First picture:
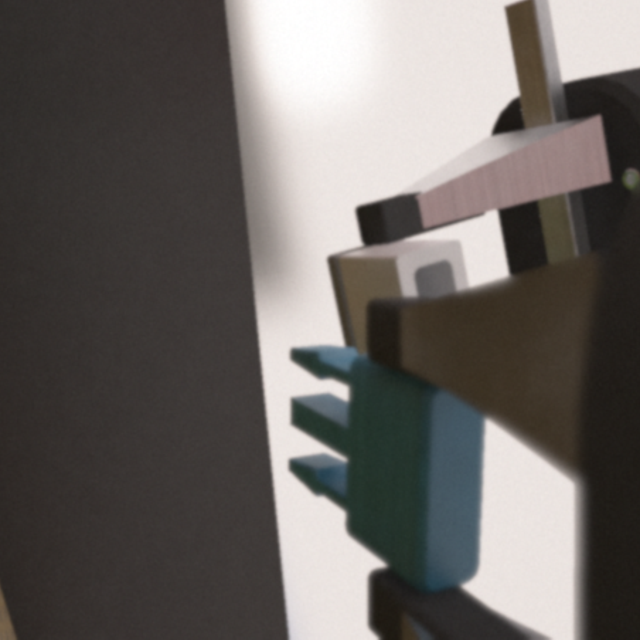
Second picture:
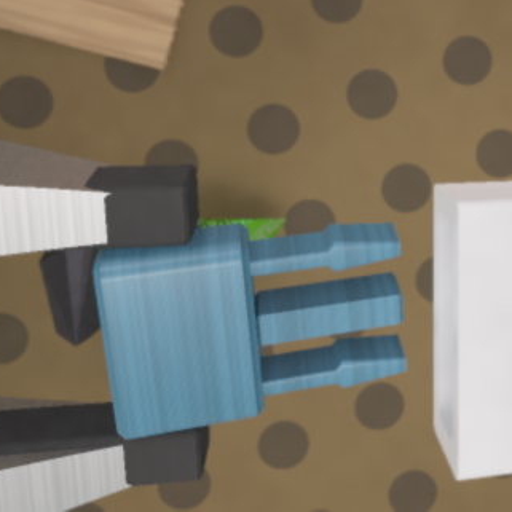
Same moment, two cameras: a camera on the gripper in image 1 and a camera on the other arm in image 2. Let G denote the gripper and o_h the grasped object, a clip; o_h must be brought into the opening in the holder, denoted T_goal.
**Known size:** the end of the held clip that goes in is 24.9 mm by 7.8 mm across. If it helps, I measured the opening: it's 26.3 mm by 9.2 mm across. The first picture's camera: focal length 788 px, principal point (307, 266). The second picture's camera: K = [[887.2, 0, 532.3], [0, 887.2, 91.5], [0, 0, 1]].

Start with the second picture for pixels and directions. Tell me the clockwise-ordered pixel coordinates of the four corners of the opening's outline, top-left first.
(438, 211), (452, 225), (452, 445), (438, 414)
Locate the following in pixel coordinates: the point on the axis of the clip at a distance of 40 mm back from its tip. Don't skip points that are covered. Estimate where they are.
(124, 338)
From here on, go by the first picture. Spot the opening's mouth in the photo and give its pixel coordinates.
(444, 328)
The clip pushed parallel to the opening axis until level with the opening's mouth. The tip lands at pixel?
(305, 406)
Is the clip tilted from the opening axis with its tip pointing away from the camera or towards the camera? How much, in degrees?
towards, 2°
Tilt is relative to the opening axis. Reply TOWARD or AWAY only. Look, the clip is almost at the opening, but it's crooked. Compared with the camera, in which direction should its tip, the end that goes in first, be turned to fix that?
AWAY
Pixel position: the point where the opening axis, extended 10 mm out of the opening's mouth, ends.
(476, 333)
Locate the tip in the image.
(308, 407)
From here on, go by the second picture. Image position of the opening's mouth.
(445, 324)
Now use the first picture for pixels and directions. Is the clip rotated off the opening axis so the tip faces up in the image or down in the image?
up
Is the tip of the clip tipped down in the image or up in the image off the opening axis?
up
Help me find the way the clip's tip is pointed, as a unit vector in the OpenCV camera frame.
[-0.46, -0.09, 0.88]
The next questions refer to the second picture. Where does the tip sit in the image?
(399, 296)
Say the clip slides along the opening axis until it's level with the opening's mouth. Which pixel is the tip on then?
(405, 296)
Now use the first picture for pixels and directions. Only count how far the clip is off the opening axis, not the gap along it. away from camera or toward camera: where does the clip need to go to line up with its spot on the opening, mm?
away from camera, 25.8 mm
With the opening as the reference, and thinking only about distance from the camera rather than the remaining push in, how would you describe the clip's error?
Closer to the camera than the target
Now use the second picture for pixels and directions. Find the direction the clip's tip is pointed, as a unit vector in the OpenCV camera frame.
[0.95, -0.08, 0.29]
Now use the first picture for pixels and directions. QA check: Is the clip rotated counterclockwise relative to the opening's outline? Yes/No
No
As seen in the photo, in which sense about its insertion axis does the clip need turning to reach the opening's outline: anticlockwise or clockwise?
anticlockwise
